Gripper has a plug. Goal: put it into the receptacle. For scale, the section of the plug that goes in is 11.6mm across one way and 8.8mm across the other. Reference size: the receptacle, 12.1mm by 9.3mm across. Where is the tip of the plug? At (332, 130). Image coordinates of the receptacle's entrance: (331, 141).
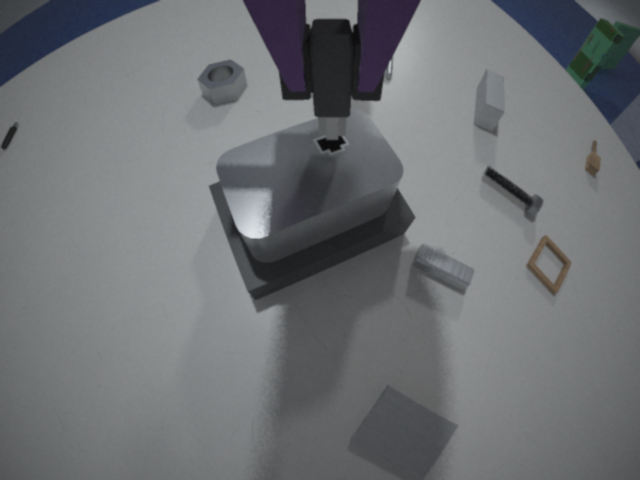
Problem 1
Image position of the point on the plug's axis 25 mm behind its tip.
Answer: (332, 90)
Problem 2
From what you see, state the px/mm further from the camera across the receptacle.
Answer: 1.7
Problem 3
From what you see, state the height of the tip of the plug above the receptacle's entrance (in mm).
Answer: 7.2
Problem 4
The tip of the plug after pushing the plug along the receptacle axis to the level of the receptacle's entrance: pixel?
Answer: (331, 140)
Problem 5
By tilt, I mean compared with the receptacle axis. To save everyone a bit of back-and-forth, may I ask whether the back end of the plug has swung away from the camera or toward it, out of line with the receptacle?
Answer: Toward
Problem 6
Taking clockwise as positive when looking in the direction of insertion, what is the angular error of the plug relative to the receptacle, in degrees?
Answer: 27°
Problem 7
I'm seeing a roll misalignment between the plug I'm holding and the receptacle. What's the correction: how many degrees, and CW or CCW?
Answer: 27° CCW
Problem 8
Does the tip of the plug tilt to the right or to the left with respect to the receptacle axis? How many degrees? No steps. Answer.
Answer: 3° right
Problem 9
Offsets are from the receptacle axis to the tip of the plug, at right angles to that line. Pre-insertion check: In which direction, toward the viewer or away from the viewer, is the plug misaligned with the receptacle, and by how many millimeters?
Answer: Away from the viewer, 1.0 mm
